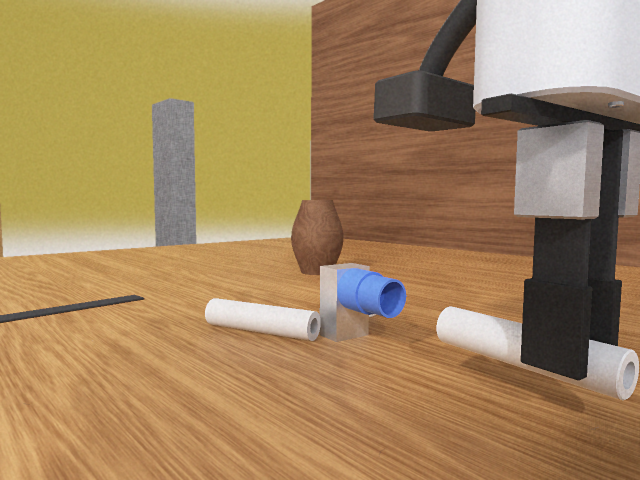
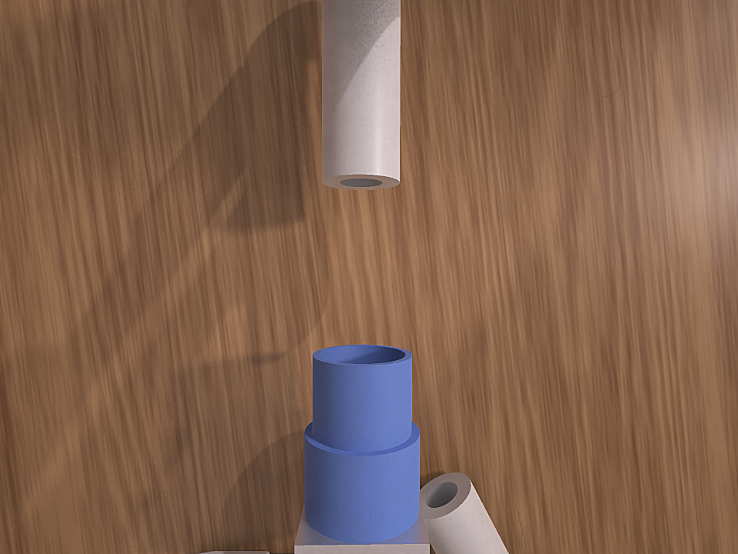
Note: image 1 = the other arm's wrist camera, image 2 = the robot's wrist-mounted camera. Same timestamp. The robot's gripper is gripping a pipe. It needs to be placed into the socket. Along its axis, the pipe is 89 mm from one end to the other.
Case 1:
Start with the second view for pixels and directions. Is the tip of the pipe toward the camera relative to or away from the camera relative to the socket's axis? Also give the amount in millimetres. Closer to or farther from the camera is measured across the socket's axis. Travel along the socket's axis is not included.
6.7 mm away
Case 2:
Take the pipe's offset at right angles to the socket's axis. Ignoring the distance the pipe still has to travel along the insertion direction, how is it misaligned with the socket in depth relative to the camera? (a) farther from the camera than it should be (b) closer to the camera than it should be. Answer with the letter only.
a
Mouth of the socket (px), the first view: (392, 298)
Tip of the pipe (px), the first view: (448, 324)
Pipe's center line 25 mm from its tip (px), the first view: (488, 335)
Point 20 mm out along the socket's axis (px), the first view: (416, 304)
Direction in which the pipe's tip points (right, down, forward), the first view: [-0.58, -0.08, 0.81]
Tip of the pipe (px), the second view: (361, 183)
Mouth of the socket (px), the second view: (362, 353)
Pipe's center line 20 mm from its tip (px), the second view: (361, 106)
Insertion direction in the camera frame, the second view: [0.00, 1.00, 0.03]
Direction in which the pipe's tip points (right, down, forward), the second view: [0.00, 1.00, 0.03]
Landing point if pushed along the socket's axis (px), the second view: (360, 348)
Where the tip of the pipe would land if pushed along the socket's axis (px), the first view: (392, 308)
